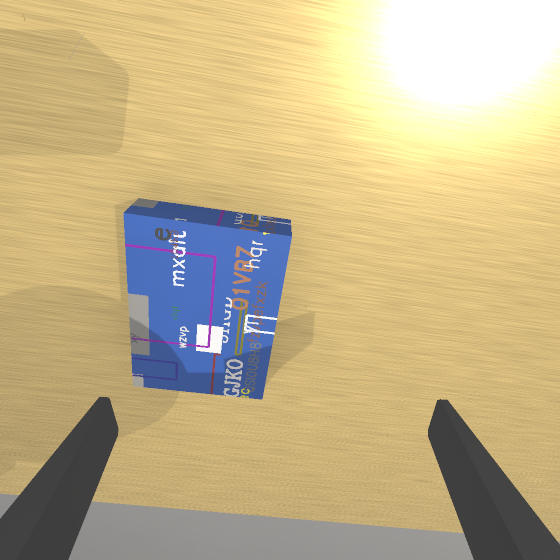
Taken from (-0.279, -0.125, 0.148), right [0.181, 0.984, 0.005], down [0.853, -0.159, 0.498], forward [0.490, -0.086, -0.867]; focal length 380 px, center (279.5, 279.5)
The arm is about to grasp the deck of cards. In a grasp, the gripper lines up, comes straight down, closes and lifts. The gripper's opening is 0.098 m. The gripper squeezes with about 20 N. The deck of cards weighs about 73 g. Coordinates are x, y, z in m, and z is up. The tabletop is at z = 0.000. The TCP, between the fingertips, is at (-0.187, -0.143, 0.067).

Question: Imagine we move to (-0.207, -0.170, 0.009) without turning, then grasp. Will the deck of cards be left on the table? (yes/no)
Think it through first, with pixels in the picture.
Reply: Open fingertips: (86, 277) and (320, 279)
Their height above the table: 0.009 m
Way in: clear.
The fingers overlap it by 0.008 m from their tips.
Width at the pads: 0.063 m
Once gripped, the pads press on it about 5° from head-on.
Weight: about 73 g
Center of mass: (206, 308), 0.016 m horizontally from the middle of where it's gripped
The pads can hold that.
Answer: no

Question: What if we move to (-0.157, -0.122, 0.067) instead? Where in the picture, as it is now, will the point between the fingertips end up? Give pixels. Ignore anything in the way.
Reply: (351, 465)
